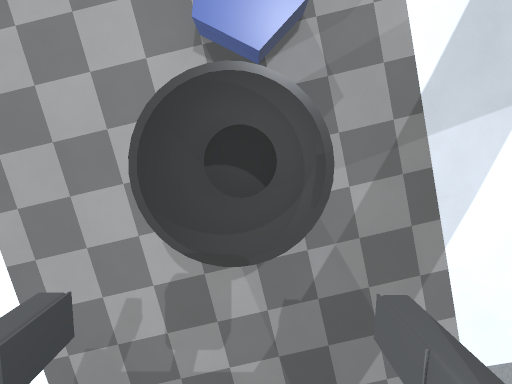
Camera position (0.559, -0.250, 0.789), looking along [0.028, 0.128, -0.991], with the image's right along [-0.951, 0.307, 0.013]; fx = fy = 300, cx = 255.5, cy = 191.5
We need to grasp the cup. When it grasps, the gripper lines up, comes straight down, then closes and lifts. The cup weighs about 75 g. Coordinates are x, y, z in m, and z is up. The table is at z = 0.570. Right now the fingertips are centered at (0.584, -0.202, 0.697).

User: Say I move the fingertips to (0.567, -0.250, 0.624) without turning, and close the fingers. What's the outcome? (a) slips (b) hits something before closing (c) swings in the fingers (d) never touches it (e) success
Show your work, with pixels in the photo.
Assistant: Open fingertips: (147, 155) and (327, 158)
Their height above the table: 0.054 m
Way in: clear.
The fingers overlap it by 0.042 m from their tips.
Width at the pads: 0.081 m
Once gripped, the pads press on it head-on.
Weight: about 75 g
Center of mass: (237, 163), 0.004 m horizontally from the middle of where it's gripped
The pads can hold that.
Answer: e
